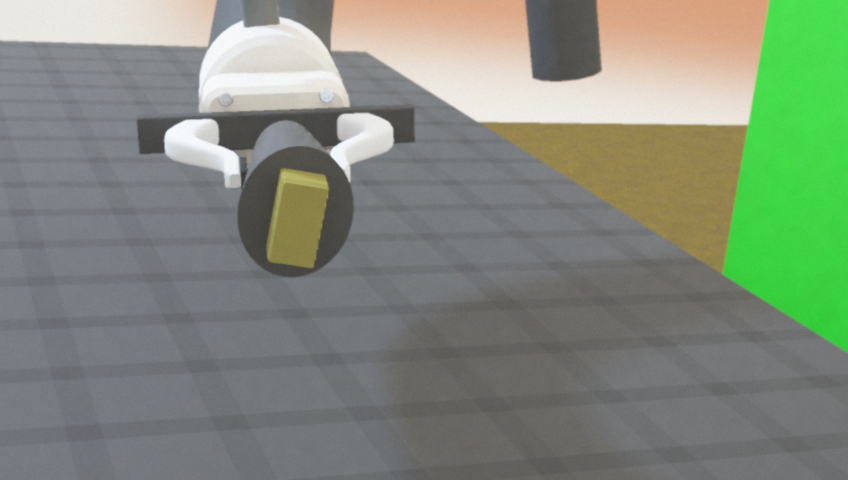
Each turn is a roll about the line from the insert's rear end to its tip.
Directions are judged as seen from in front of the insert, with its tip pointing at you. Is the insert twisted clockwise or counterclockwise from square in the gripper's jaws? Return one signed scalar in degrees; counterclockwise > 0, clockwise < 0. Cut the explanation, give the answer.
-12
